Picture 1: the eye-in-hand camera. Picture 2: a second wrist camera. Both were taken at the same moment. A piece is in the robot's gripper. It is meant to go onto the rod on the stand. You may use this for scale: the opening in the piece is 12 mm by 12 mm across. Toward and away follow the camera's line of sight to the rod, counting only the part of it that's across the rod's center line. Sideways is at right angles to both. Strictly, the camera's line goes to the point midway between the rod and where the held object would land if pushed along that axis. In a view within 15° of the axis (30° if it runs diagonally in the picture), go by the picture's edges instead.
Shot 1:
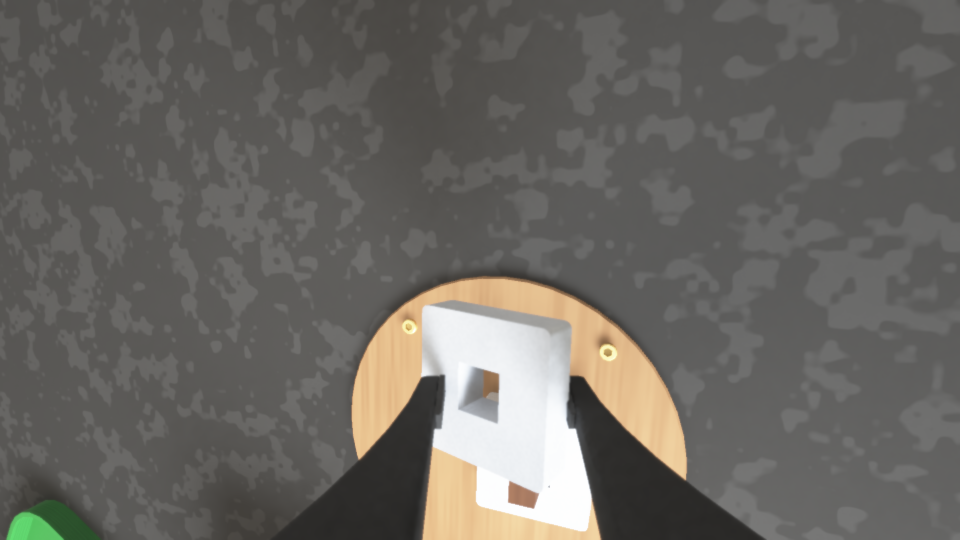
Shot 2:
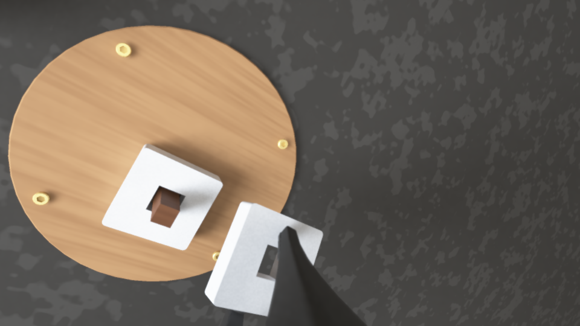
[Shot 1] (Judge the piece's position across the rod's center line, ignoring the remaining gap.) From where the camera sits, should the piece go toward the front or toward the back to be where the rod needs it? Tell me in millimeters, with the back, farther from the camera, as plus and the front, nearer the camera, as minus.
+35.4 mm
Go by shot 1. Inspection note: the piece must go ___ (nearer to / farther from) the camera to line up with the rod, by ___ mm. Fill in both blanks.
Farther from, 35.4 mm
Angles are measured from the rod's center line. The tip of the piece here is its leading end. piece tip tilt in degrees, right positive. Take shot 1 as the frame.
18.2
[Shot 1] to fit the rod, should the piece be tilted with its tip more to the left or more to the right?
left
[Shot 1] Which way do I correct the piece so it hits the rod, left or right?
right
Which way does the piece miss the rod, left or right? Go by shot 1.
left
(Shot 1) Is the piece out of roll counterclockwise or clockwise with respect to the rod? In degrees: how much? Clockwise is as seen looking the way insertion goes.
1.1° counterclockwise
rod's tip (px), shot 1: (521, 493)
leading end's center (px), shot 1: (502, 380)
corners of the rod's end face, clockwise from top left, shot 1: (508, 478), (535, 484), (534, 509), (507, 503)
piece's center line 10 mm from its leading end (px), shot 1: (478, 392)
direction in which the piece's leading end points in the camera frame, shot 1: [0.61, -0.09, 0.79]
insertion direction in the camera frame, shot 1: [0.32, -0.16, 0.93]
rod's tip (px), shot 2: (165, 216)
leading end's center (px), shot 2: (262, 257)
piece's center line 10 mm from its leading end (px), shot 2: (274, 264)
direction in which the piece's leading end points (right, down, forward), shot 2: [-0.54, 0.03, 0.84]
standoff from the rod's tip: 13.4 mm
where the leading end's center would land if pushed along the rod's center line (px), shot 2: (254, 241)
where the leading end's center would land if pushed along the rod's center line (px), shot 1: (515, 362)
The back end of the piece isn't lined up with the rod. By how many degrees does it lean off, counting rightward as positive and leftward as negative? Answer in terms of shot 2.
+14.0°
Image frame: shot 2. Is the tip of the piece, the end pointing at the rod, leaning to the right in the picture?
No
